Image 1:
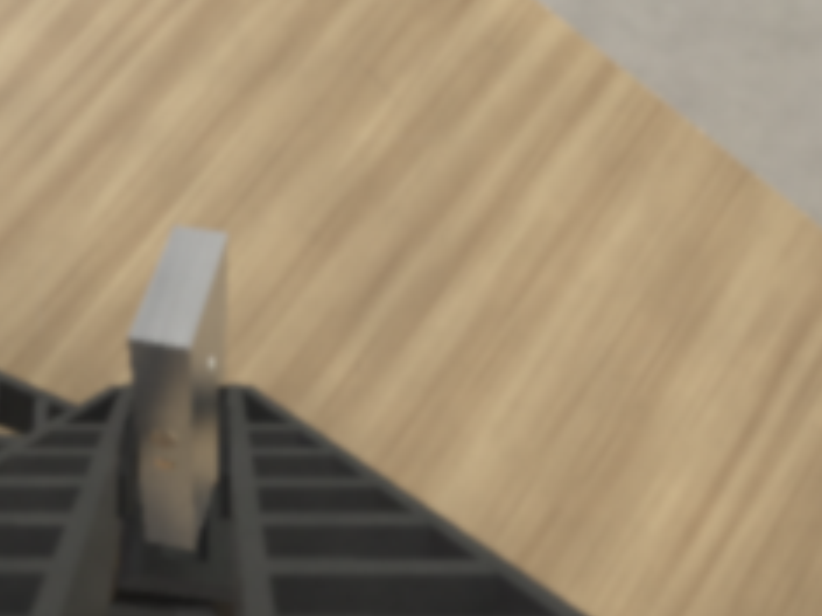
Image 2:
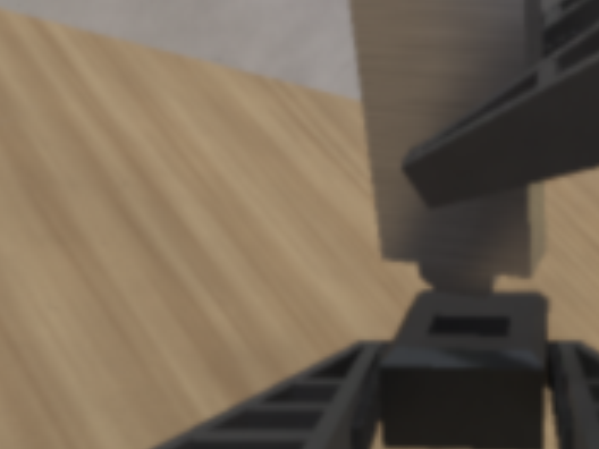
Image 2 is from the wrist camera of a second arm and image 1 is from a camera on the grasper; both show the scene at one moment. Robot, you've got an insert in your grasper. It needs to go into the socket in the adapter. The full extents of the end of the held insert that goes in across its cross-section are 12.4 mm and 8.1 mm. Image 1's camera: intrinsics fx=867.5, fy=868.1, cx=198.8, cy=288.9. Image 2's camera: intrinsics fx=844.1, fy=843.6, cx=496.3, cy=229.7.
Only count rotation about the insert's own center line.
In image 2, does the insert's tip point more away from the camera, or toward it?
Away
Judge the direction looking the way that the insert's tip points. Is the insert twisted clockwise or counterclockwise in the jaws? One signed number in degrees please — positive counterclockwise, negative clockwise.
-13
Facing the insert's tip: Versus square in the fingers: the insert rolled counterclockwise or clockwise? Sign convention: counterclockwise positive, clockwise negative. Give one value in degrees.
13
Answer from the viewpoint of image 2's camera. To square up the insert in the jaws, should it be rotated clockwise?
No
